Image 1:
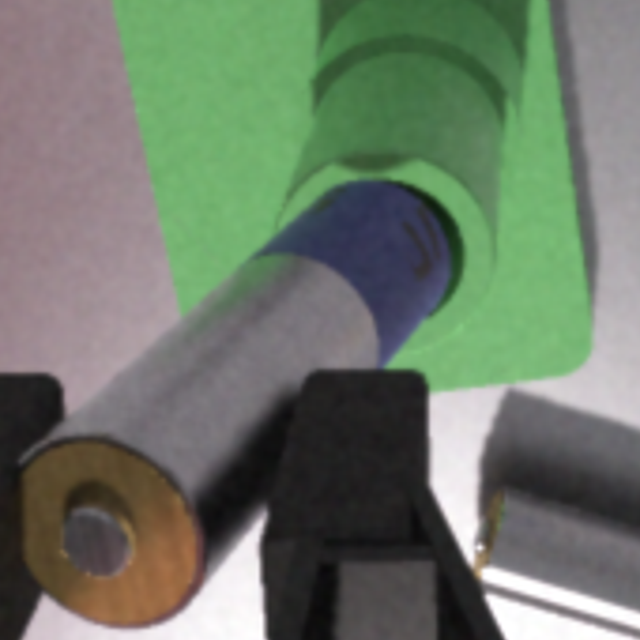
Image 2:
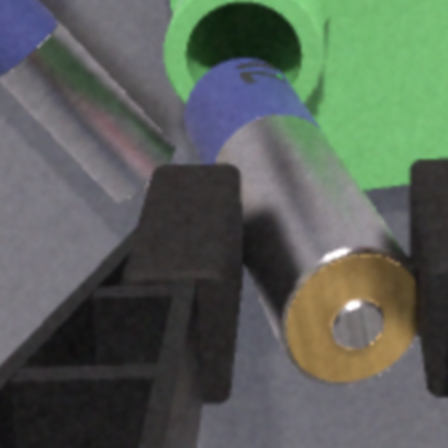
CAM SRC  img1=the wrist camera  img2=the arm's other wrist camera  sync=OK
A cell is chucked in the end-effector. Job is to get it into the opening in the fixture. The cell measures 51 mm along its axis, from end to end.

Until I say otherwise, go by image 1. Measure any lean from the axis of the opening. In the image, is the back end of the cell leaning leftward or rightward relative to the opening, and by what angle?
Leftward, 15°

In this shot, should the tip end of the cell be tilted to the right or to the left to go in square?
It should be tilted to the left.

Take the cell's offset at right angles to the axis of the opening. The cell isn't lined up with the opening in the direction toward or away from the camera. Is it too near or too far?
Too near

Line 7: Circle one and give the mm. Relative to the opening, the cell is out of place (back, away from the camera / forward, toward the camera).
Forward, toward the camera, 3.9 mm
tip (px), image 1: (375, 253)
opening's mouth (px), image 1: (383, 255)
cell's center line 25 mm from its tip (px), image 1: (261, 371)
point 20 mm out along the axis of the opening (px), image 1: (364, 347)
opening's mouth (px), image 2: (244, 56)
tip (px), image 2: (239, 110)
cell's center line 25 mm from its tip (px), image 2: (288, 197)
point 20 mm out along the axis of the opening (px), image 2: (235, 114)
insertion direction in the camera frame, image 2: [-0.04, -0.25, 0.97]
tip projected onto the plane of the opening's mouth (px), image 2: (243, 84)
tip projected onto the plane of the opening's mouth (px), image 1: (383, 216)
